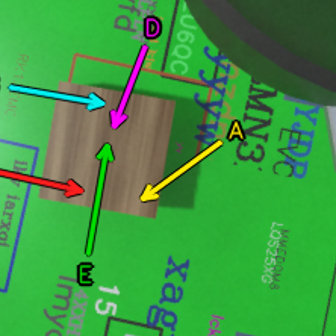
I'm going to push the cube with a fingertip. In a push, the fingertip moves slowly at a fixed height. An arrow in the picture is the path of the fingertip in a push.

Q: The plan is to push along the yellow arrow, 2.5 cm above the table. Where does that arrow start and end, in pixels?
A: From [220, 142] to [143, 198]

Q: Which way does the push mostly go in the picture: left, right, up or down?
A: left

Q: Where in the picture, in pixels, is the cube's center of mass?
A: [106, 147]

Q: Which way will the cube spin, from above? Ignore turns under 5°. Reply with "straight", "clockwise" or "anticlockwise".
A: clockwise
